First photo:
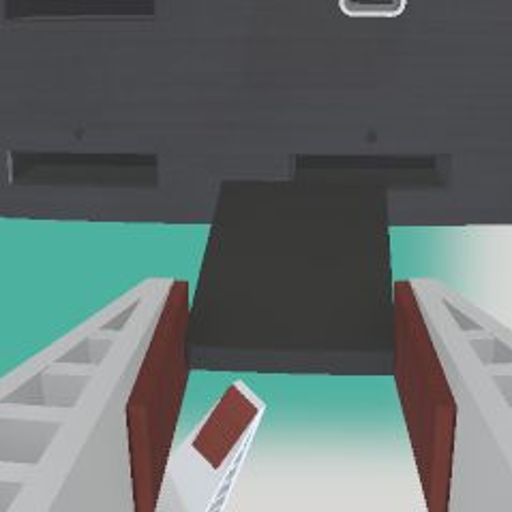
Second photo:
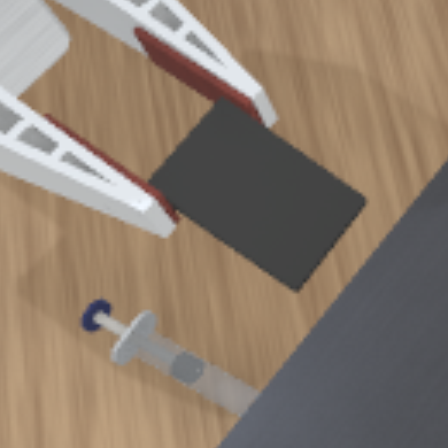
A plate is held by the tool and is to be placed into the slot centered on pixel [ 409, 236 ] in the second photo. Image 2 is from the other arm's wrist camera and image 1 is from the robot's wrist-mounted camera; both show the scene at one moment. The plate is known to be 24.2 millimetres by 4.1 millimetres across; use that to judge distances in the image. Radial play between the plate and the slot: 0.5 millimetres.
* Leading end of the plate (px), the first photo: (303, 192)
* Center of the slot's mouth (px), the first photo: (370, 172)
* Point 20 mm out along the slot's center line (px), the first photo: (378, 203)
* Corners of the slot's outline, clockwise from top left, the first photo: (292, 156), (448, 156), (447, 187), (292, 187)
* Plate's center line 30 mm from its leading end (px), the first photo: (292, 324)
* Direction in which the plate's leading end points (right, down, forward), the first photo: [0.06, -0.44, 0.90]
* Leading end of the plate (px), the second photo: (332, 246)
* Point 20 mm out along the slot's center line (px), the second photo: (333, 190)
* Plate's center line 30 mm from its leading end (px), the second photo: (212, 161)
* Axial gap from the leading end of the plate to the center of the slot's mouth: 11.7 mm
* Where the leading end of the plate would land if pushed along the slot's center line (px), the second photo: (377, 273)
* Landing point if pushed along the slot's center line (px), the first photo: (305, 175)
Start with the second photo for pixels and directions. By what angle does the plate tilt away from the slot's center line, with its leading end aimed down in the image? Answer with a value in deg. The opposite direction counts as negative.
3
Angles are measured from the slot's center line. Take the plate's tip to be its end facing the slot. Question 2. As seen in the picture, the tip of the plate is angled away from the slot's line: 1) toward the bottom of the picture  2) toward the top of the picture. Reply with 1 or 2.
1
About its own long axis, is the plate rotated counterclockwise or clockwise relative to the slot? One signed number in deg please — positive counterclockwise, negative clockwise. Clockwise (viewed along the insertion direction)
0
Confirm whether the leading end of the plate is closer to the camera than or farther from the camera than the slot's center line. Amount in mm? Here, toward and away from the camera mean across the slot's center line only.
Closer, 3.3 mm
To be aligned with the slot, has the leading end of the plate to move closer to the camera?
No
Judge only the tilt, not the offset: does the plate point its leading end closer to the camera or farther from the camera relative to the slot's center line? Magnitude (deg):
Farther, 18 degrees
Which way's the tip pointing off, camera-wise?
Away from the camera.
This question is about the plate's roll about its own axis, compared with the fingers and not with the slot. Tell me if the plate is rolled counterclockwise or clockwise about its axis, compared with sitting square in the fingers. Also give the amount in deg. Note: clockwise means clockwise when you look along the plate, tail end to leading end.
Counterclockwise, 1 degree
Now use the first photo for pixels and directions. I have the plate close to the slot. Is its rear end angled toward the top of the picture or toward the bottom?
Bottom
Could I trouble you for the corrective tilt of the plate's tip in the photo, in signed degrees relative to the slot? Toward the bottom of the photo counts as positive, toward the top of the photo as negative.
+18°
